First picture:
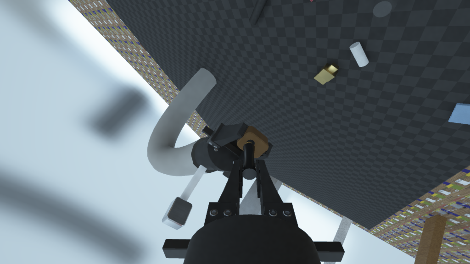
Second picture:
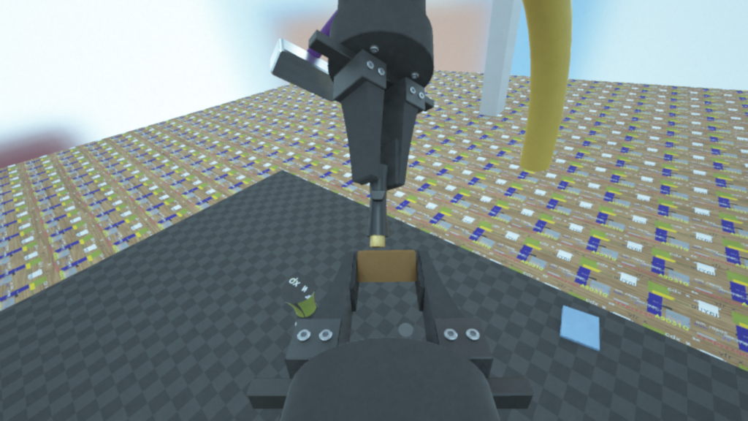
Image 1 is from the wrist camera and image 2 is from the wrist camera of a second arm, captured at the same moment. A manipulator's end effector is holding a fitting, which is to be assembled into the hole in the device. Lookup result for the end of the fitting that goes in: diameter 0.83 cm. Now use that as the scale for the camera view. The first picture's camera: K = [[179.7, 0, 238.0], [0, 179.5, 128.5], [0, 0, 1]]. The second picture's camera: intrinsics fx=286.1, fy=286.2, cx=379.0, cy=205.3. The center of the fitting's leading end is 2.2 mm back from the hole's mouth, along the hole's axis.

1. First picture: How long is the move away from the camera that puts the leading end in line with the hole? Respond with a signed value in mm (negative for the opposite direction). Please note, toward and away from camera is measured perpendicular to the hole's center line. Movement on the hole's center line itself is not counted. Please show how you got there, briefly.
The first picture: leading end at (248, 144), hole at (250, 143)
The second picture: leading end at (377, 247), hole at (378, 251)
Let g be the gap along the axis, d the offset away from the first picture's camera, and s the offset to the right in the first picture
s ≈ -1.6 mm
In the first picture it looks 1.8 mm out along the axis: 0.54 g + 0.84 d + 0.01 s = 1.8
In the second picture it looks 2.3 mm out along the axis: 1.0 g + 0.03 d - 0.02 s = 2.3
Solving: g = 2.2 mm, d = 0.7 mm
=> -0.7
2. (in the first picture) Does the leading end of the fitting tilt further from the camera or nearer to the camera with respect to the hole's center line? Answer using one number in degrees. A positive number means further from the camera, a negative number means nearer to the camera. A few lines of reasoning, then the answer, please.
Leading end at (248, 144)
30 mm back along its center line: (249, 161)
If it were straight, that would be at (247, 162)
The difference has a component of 0.4 px nearer to the camera
At about 0.84 px/mm, that's 0.4 / 0.84 = 0.5 mm
Its back end leans asin(0.5 / 30) = 1° that way, so its leading end points further from the camera
=> 1
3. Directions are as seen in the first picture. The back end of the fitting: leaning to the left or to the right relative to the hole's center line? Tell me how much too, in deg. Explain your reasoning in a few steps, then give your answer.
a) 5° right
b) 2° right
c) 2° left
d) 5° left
Leading end at (248, 144)
30 mm back along its center line: (249, 161)
If it were straight, that would be at (247, 162)
The difference has a component of 1.4 px to the right
At about 1.06 px/mm, that's 1.4 / 1.06 = 1.3 mm
Its back end leans asin(1.3 / 30) = 2° that way, so its leading end points to the left
=> b
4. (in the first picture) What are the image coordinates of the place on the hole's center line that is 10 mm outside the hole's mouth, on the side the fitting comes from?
(250, 148)
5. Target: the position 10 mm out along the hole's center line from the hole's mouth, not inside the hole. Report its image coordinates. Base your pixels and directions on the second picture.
(378, 233)
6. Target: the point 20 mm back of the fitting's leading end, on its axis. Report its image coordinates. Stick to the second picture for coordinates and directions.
(377, 212)
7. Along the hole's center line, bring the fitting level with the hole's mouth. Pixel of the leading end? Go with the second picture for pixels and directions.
(377, 251)
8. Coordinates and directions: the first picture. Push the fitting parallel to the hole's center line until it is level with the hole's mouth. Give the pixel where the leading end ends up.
(249, 143)
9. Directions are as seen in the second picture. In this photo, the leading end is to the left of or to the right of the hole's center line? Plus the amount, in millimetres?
0.8 mm left
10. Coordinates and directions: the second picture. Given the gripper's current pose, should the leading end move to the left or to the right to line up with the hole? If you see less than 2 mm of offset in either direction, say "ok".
ok
